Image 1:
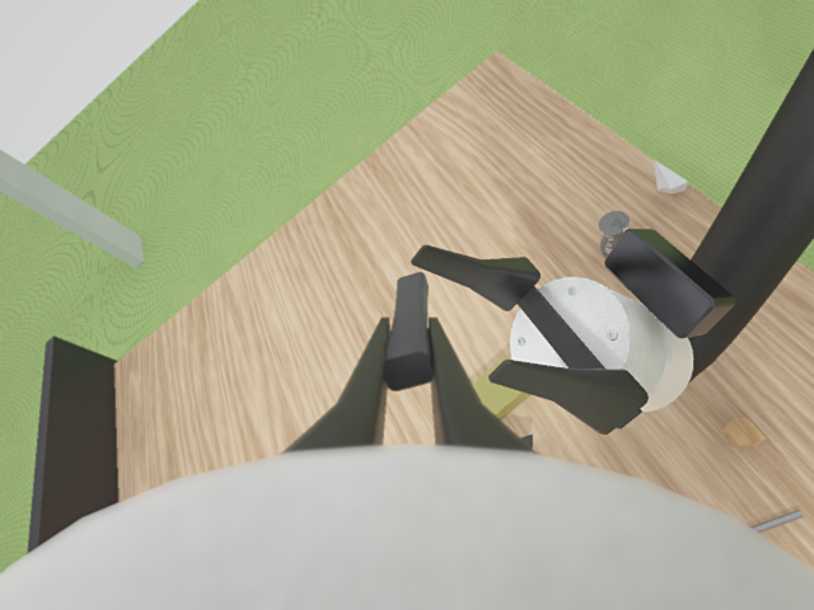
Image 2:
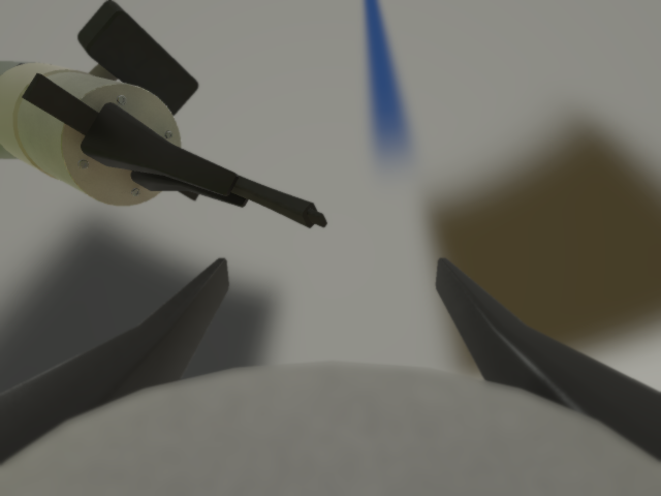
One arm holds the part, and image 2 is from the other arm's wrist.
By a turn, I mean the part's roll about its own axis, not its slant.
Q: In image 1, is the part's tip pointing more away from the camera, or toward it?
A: away
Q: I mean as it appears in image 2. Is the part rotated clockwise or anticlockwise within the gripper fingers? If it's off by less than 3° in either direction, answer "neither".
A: clockwise
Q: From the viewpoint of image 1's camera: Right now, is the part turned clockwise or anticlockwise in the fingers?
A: anticlockwise
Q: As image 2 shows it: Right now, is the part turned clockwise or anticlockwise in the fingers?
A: clockwise
